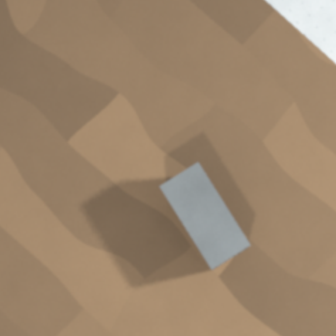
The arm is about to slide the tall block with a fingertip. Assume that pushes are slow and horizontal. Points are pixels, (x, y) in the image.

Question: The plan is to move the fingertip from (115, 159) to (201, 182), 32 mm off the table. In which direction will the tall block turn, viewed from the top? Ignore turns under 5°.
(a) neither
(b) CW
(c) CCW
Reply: b
